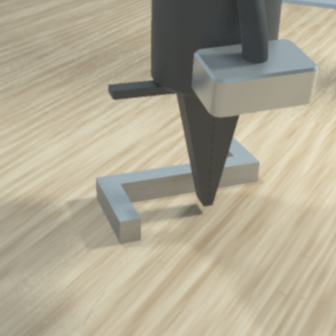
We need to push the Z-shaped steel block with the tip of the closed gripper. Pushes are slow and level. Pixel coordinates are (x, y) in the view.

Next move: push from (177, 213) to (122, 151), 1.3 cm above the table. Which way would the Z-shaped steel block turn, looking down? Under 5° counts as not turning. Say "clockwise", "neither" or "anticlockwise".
clockwise
